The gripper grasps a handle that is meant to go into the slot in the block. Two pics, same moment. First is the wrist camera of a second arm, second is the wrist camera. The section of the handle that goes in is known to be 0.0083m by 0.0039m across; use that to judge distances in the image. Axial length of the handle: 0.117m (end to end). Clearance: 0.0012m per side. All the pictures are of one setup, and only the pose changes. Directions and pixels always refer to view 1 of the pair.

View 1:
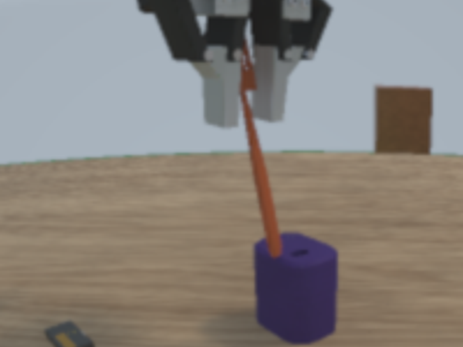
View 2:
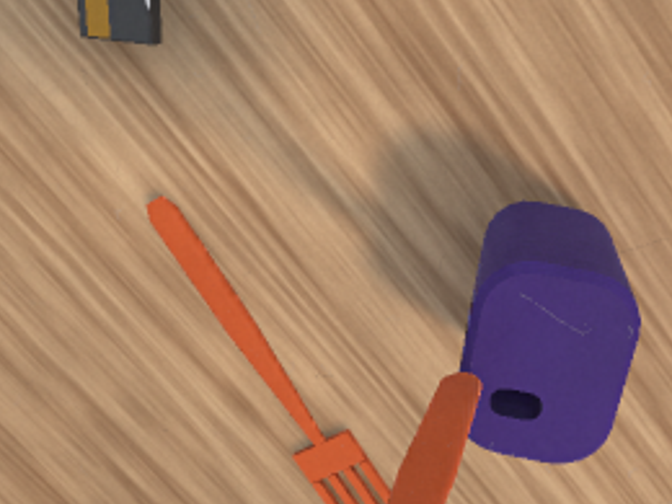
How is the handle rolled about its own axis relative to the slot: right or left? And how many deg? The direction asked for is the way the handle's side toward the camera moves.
14° right

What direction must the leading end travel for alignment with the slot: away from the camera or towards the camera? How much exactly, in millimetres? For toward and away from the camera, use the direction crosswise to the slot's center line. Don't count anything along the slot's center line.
4.1 mm away

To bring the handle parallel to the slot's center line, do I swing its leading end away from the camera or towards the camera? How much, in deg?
4° away

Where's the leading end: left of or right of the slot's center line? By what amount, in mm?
11.1 mm left

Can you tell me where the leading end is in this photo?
(276, 255)

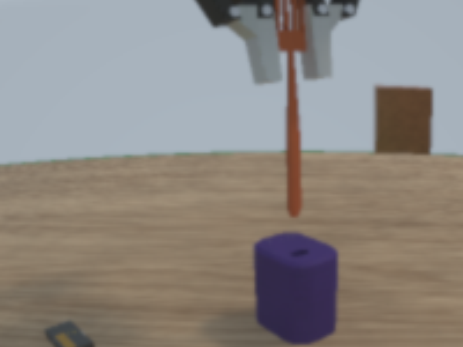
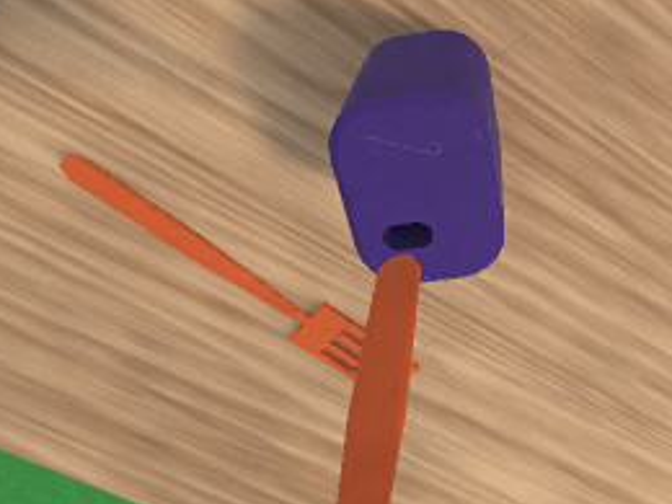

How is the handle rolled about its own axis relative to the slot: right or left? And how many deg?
6° right

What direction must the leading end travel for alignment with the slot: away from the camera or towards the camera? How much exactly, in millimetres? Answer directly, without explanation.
4.7 mm towards

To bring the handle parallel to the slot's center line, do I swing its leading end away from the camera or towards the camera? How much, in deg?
2° away

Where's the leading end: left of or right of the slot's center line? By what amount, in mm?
2.1 mm left

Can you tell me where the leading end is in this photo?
(294, 216)

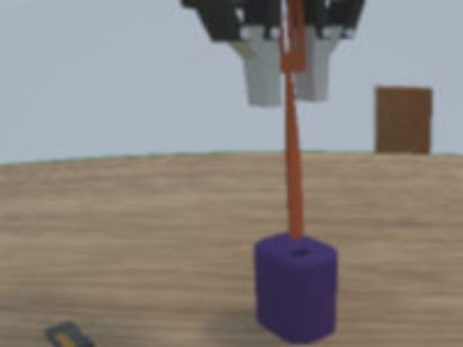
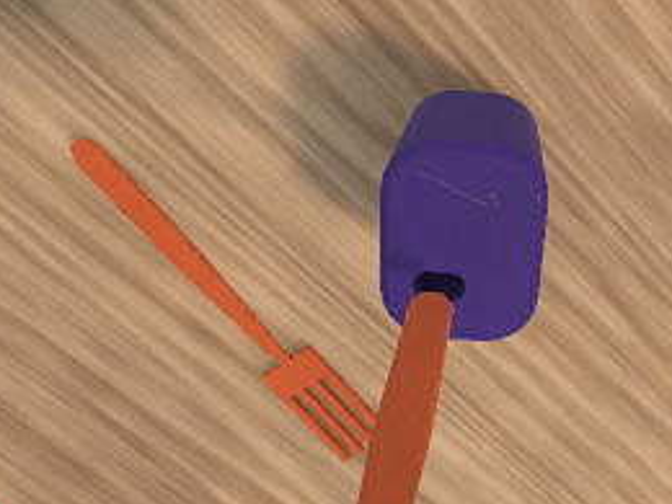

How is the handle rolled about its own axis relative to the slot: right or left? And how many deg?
3° left

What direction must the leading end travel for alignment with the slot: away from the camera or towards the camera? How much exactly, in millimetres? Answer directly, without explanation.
0.7 mm towards

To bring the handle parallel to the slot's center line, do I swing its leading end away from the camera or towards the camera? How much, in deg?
0°

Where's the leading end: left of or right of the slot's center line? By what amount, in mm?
1.3 mm left

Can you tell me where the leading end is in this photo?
(296, 238)
